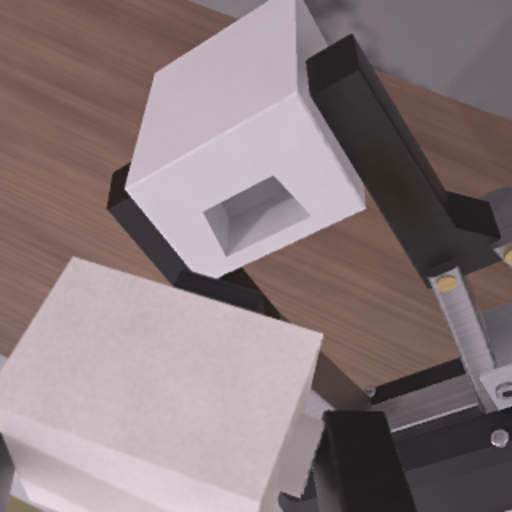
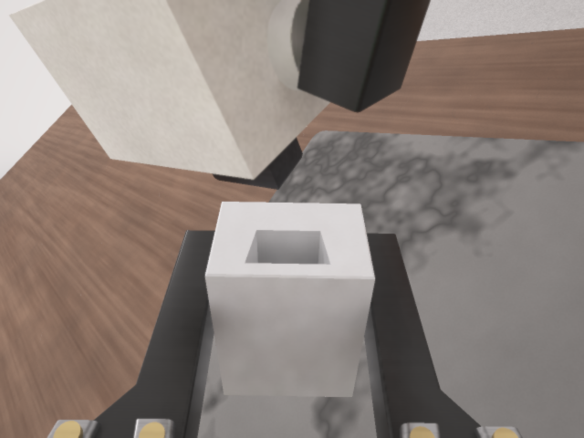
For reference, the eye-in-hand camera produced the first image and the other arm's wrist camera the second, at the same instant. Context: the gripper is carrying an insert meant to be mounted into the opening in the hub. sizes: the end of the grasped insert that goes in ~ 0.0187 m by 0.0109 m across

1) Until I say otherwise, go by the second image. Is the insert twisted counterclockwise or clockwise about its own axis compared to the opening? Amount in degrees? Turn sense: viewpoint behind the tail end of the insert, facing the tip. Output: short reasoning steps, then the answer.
Across its tip, its midline runs from (246, 184) to (276, 155)
Matched to the opening, that would run from (260, 183) to (263, 156)
So it's rolled about 36° clockwise
So: 36 degrees clockwise

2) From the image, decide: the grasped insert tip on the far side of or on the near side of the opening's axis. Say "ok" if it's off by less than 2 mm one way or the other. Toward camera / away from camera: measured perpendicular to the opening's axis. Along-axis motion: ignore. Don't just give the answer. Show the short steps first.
The second image: tip at (261, 169), opening at (288, 246)
The first image: tip at (222, 298), opening at (252, 216)
Let g be the gap along the axis, d the offset away from the second image's camera, and s the offset to the right in the second image
s ≈ -5.7 mm
In the second image it looks 16.0 mm out along the axis: 0.74 g + 0.67 d + 0.02 s = 16.0
In the first image it looks 14.9 mm out along the axis: 0.57 g - 0.67 d - 0.48 s = 14.9
Solving: g = 21.6 mm, d = 0.2 mm
So: ok

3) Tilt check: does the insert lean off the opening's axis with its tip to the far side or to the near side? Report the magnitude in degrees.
1 degree to the near side

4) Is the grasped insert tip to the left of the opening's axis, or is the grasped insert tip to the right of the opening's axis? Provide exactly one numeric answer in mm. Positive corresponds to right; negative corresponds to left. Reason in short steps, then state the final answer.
Tip at (261, 169), opening at (288, 246)
Gap along the axis ≈ 21.6 mm
Pushed straight in, it lands at (264, 246)
Its miss has a component of 23.8 px left
Scale that way ≈ 4.16 px/mm
Offset = 23.8 / 4.16 = 5.7 mm
So: -5.7

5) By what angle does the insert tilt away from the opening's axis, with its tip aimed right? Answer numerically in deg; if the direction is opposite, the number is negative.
+20
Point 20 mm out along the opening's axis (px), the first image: (249, 280)
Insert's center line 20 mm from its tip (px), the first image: (180, 386)
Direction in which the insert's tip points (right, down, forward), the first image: [0.37, -0.79, 0.49]
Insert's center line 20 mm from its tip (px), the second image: (220, 81)
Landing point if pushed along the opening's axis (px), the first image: (228, 228)
